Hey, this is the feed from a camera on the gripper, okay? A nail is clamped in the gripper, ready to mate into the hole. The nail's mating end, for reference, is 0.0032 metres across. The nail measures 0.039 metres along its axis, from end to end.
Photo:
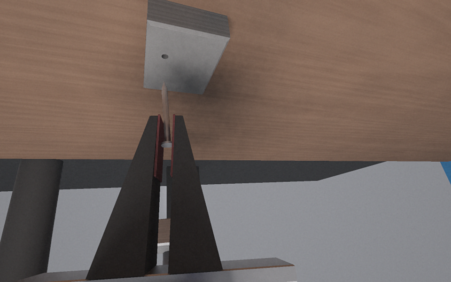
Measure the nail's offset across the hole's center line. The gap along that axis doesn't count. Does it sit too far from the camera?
No.
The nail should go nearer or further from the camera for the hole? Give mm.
Further, 3.4 mm.
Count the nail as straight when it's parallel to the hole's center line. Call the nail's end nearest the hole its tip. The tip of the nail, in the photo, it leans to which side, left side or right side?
left
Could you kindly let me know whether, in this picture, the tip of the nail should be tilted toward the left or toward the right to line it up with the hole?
The tip should be tilted toward the right.
